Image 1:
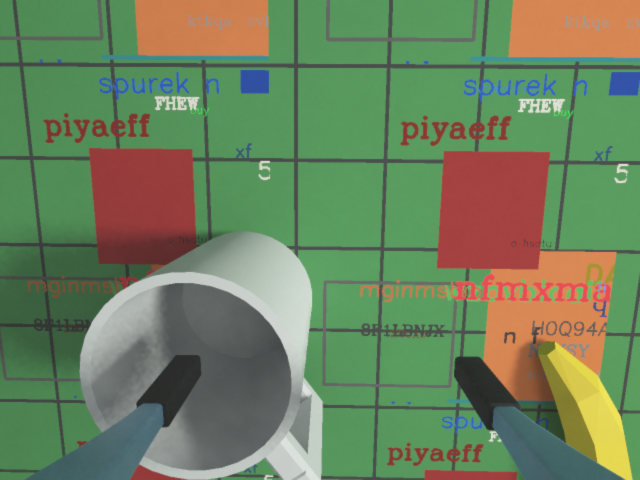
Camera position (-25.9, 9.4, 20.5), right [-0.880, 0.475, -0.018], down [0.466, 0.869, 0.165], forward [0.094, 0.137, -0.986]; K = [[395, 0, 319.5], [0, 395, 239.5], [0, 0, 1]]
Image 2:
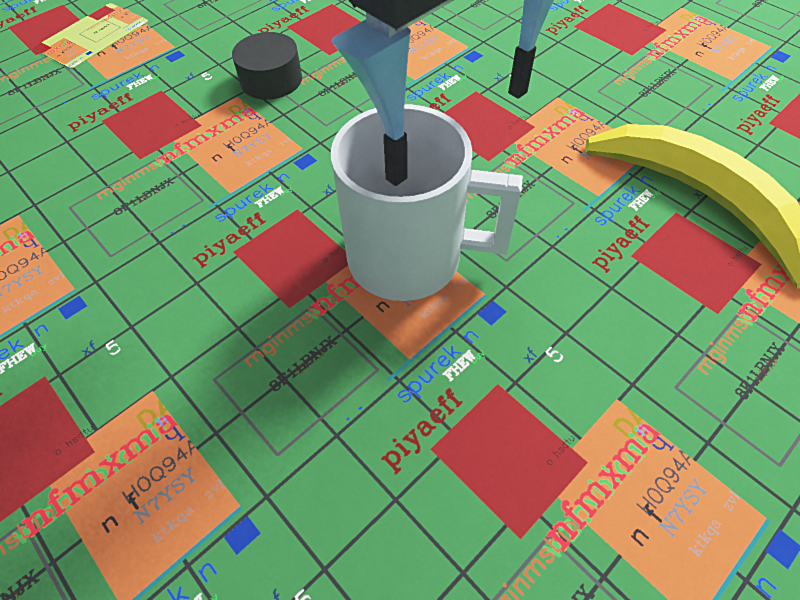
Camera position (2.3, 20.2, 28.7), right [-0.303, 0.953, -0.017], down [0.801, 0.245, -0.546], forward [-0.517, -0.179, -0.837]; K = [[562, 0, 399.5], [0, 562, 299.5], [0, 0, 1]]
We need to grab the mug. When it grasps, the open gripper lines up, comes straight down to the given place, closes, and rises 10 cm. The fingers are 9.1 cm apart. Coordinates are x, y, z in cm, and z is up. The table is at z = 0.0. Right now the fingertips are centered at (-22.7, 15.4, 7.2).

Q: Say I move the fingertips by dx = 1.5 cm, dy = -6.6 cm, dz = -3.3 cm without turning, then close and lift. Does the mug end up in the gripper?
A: No.
